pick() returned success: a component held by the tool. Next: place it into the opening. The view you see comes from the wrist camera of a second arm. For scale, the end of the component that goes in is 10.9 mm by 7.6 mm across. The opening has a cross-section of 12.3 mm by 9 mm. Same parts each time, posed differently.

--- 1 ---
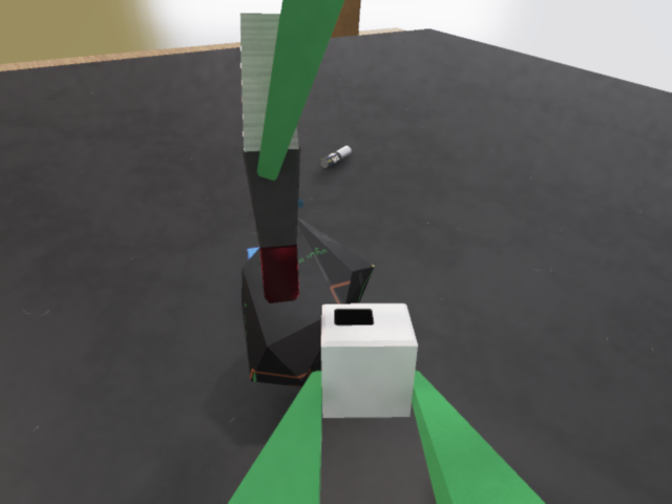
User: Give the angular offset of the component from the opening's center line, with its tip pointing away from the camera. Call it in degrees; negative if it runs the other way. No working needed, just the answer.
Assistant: 0
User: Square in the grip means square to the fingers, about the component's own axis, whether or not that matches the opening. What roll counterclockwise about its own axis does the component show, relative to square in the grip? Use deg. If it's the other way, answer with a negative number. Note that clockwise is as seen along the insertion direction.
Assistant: 11
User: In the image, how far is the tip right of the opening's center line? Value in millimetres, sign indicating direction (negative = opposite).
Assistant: -23.3
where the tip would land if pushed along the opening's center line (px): (282, 317)
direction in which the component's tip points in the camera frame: [0.00, 0.89, 0.46]

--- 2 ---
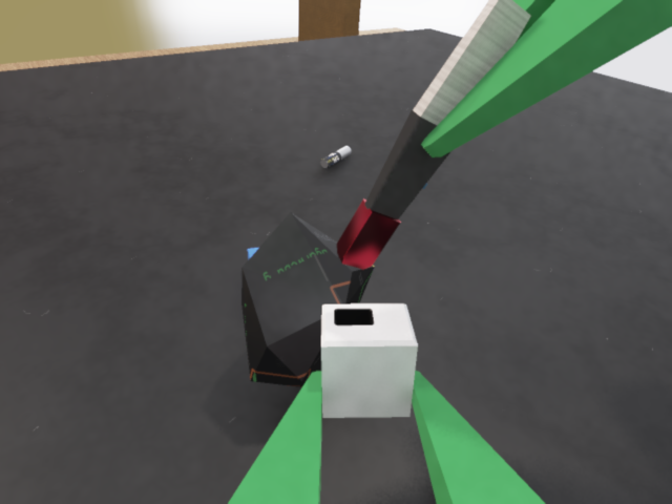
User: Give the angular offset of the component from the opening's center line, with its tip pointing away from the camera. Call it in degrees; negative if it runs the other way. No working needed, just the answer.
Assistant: 0
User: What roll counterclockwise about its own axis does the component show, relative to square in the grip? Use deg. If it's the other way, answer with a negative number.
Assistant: 0
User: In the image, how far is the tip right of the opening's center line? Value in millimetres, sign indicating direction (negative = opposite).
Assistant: -1.5
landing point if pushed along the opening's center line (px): (349, 311)
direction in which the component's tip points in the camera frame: [-0.47, 0.77, 0.42]

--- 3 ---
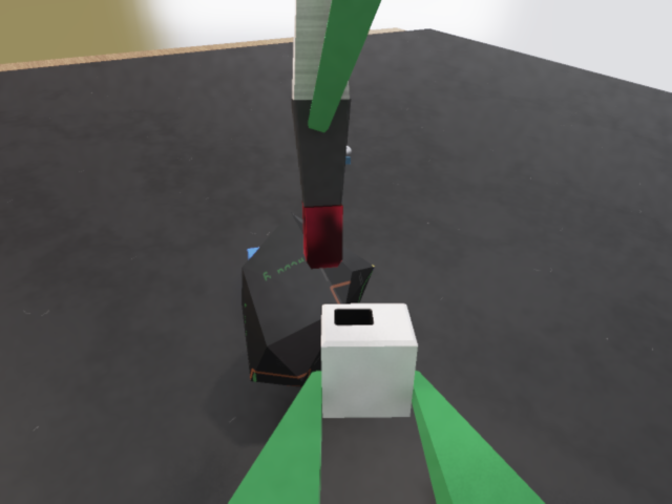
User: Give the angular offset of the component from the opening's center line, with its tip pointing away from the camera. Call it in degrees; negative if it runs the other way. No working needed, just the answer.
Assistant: -4
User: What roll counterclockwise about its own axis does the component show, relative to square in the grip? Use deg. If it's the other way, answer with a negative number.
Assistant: 10
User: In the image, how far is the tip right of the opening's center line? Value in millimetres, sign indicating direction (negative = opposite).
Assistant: -9.8
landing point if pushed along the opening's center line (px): (323, 317)
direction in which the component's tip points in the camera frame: [0.00, 0.92, 0.40]

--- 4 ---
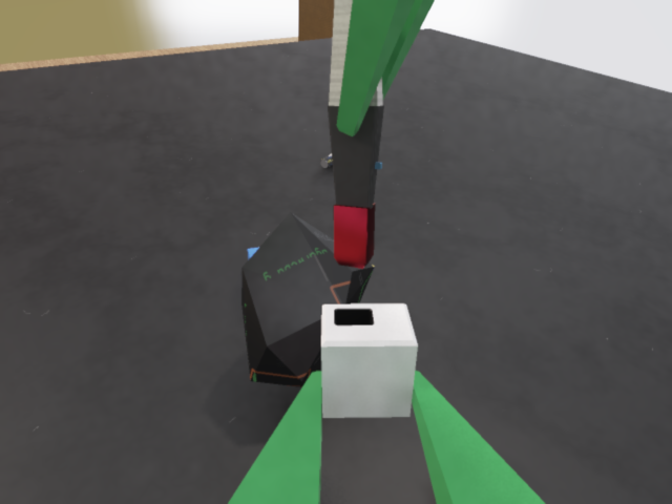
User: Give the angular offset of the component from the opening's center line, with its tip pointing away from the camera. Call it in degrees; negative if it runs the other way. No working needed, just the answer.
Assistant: -7
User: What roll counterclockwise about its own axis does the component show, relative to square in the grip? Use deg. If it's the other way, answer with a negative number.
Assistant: 0
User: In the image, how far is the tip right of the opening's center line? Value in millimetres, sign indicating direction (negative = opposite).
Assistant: -0.3
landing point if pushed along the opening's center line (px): (352, 309)
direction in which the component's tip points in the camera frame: [0.00, 0.94, 0.34]

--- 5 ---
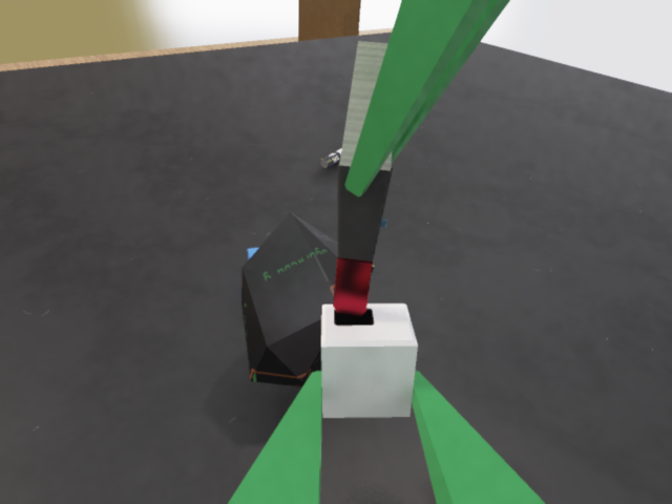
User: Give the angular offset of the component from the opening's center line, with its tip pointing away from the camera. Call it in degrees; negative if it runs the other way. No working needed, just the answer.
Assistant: -4
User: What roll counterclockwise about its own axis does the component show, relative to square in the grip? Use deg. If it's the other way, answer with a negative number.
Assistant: 16
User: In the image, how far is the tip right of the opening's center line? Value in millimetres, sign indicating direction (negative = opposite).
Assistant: -1.2
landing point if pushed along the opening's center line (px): (349, 314)
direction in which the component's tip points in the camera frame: [-0.08, 0.91, 0.40]

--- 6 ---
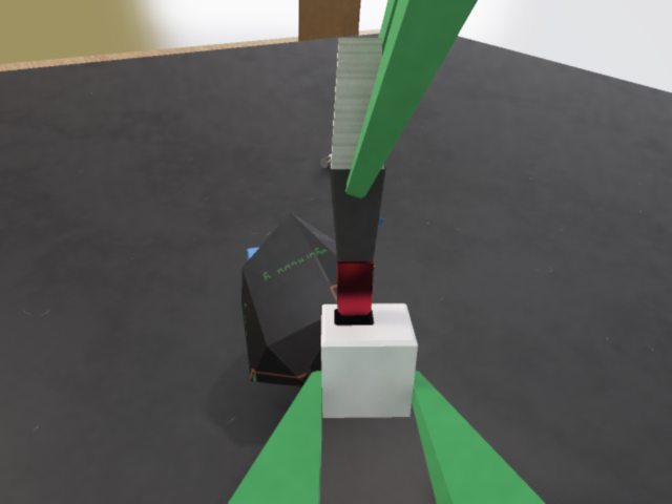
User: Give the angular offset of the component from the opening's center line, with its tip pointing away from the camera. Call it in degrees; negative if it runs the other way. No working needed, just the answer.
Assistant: 0
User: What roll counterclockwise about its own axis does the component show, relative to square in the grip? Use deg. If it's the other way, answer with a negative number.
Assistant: 0
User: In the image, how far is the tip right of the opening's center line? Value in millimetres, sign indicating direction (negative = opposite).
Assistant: 0.0
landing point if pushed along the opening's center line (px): (353, 316)
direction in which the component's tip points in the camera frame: [0.00, 0.89, 0.46]

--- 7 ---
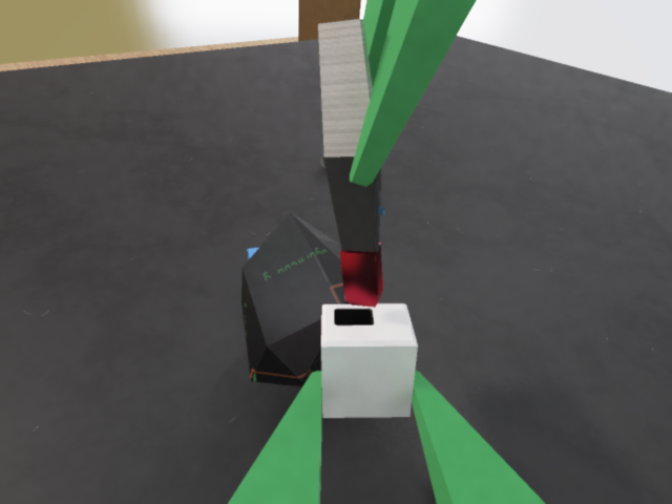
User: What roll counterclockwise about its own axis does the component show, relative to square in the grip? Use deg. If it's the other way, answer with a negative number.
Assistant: -32
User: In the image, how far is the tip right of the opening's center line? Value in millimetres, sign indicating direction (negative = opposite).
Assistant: 3.5
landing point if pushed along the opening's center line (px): (364, 317)
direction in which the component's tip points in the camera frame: [0.10, 0.88, 0.46]

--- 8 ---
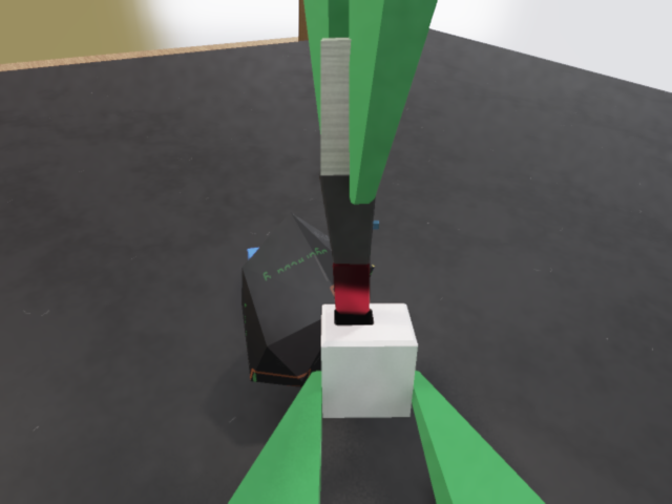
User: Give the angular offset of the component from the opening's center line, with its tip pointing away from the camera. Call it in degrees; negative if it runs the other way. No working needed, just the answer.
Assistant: 6
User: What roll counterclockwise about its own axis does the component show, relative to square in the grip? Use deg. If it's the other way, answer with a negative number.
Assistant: -29
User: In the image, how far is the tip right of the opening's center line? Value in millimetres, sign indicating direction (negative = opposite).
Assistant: -0.2
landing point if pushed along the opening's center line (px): (353, 316)
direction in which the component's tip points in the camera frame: [0.05, 0.83, 0.55]
